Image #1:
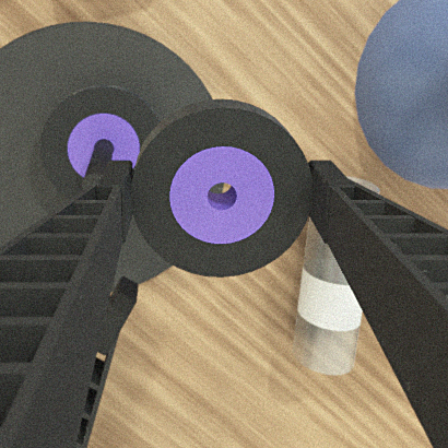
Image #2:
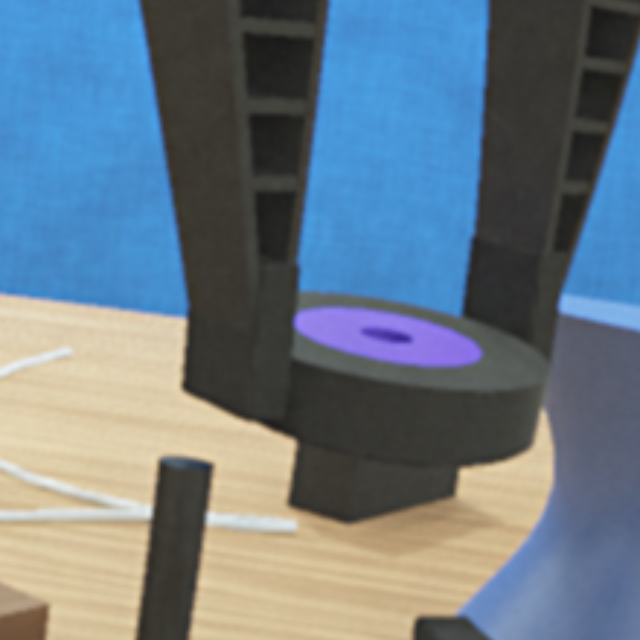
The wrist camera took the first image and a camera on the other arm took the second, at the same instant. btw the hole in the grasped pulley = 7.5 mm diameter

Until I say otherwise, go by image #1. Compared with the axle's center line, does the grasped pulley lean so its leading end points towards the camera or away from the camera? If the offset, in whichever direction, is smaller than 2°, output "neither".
Towards
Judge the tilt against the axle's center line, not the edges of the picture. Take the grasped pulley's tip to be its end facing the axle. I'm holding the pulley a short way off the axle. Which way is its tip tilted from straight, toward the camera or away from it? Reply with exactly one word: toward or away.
toward
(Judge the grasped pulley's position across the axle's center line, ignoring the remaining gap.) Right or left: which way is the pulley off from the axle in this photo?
It's off to the right.
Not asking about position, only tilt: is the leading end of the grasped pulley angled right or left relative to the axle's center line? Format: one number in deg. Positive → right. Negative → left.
+6
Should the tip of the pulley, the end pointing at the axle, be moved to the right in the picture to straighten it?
No
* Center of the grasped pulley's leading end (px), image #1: [218, 180]
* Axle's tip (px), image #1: [95, 185]
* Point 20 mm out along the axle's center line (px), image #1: [89, 208]
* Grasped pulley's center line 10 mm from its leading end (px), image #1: [221, 195]
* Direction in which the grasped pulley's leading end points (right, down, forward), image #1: [-0.02, -0.26, 0.97]
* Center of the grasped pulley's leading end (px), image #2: [374, 407]
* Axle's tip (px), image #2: [186, 461]
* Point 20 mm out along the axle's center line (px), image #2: [206, 301]
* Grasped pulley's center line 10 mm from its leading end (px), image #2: [386, 339]
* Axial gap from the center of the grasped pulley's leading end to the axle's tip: 6.3 mm
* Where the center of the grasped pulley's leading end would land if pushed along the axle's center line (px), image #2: [367, 451]
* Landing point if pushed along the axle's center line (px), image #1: [214, 175]
